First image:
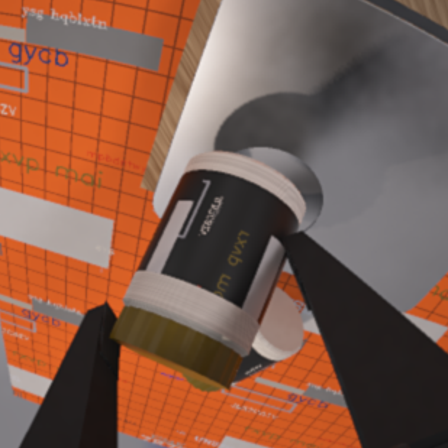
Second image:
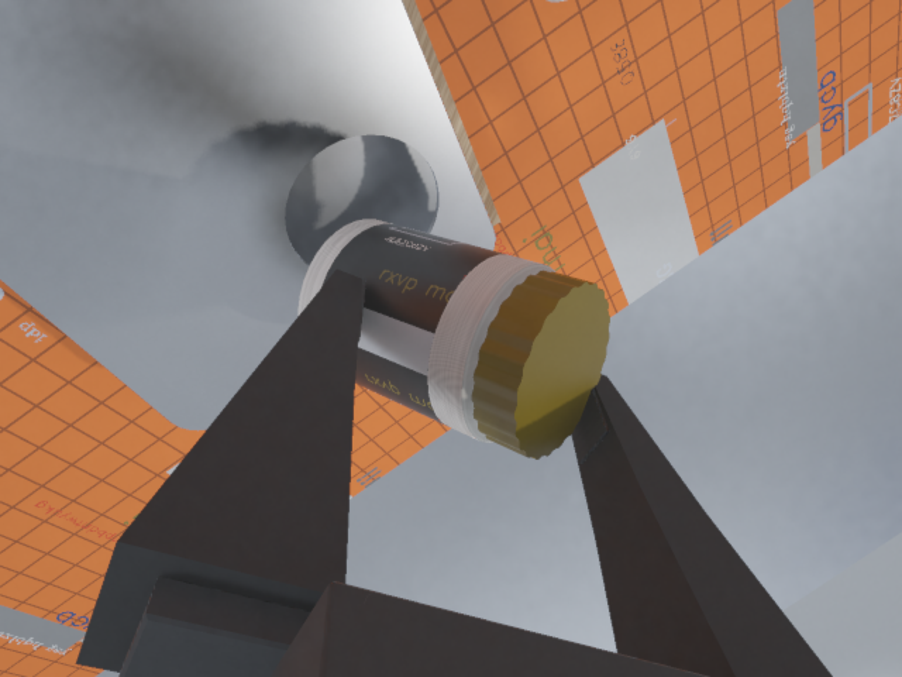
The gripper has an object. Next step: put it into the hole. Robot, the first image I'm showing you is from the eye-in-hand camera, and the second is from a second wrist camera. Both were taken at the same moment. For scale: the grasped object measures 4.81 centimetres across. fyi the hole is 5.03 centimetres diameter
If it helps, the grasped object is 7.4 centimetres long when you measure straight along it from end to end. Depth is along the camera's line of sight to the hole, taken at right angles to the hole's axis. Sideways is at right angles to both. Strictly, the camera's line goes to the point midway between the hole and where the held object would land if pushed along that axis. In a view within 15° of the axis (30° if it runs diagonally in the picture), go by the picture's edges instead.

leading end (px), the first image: (247, 185)
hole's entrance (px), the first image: (265, 197)
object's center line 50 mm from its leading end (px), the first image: (195, 303)
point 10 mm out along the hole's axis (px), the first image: (262, 211)
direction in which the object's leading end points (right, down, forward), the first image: [0.40, -0.89, 0.20]
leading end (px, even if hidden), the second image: (355, 296)
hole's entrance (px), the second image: (365, 212)
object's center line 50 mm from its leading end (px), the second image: (488, 344)
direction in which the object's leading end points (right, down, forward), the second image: [-0.78, -0.30, 0.55]
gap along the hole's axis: 19.0 mm
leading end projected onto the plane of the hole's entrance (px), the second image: (338, 264)
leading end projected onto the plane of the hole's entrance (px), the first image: (253, 159)
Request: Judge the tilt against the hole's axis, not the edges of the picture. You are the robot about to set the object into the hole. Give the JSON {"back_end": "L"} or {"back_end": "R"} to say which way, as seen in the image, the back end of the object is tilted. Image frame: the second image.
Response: {"back_end": "R"}
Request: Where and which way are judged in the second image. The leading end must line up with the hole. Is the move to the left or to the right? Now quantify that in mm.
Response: right, 15.6 mm
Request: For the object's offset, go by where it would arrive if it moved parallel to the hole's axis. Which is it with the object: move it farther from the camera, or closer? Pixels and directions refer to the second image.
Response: Move it closer to the camera, 11.9 mm.
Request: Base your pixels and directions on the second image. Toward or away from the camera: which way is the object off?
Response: Away from the camera
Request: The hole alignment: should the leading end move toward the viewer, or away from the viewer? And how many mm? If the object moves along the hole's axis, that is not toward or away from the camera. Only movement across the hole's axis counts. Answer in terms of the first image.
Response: away, 17.9 mm
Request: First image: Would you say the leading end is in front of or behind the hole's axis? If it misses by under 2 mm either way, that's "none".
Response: in front
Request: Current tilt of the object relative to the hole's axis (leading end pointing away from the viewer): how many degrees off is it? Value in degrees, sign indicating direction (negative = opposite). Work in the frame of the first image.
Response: -29
